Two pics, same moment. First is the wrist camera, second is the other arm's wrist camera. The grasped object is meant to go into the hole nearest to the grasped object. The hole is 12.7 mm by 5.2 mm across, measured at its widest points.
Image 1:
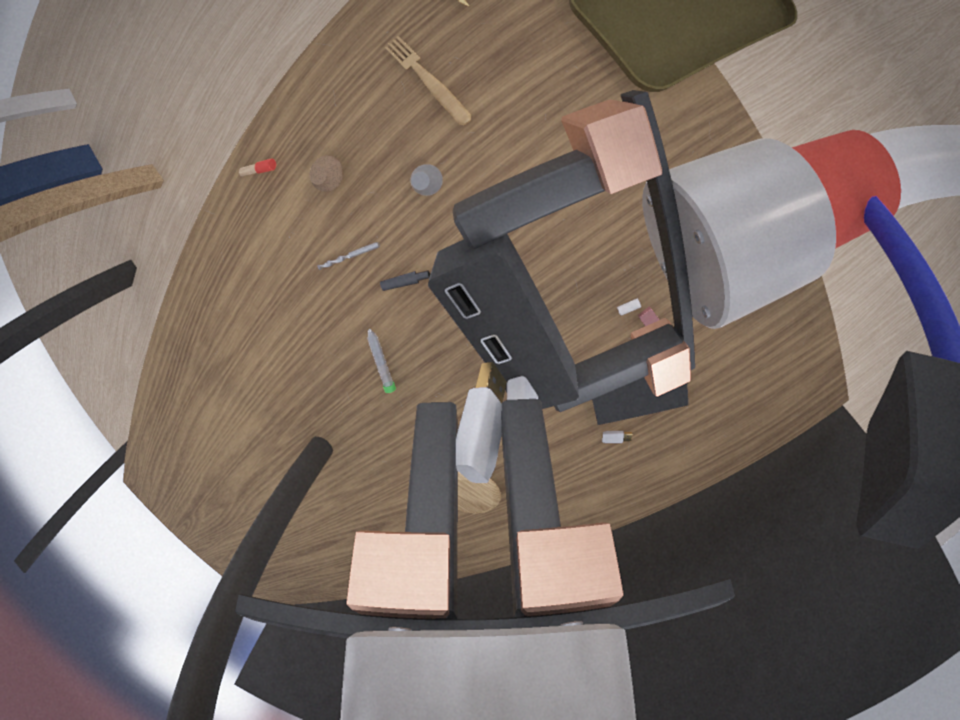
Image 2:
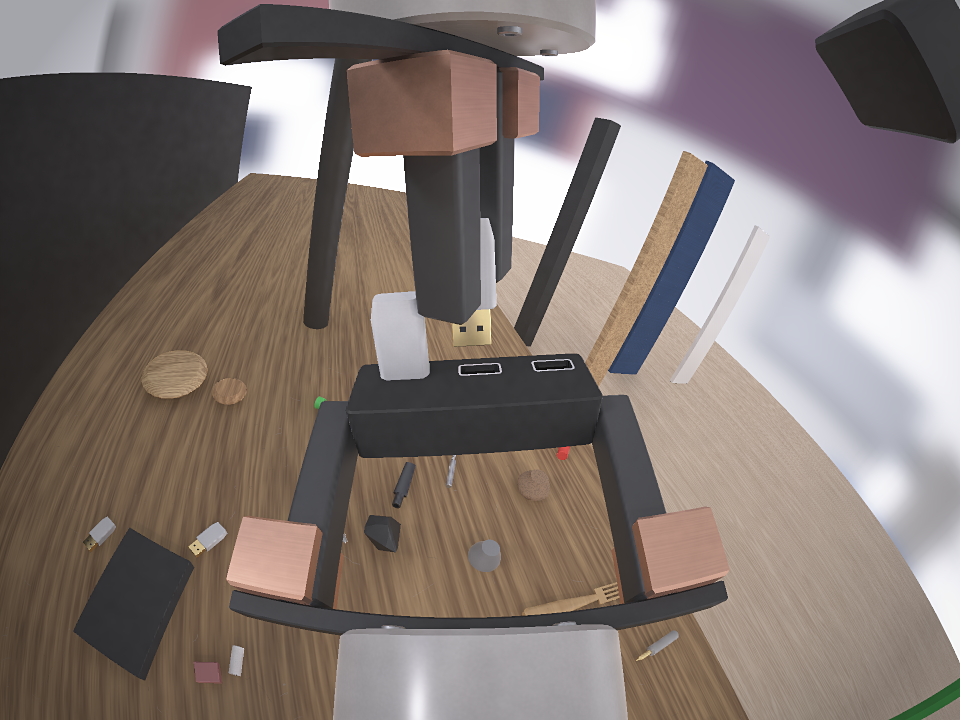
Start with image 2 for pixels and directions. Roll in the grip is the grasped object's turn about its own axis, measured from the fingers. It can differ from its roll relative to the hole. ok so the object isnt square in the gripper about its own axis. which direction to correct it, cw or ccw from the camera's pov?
cw

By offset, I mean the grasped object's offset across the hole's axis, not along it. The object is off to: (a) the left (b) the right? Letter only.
a

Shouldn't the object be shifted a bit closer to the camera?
Yes

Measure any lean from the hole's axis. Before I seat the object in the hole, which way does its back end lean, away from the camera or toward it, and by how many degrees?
Away from the camera, by 9 degrees.

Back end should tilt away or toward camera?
toward

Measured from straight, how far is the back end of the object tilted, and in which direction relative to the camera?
9°, away from the camera
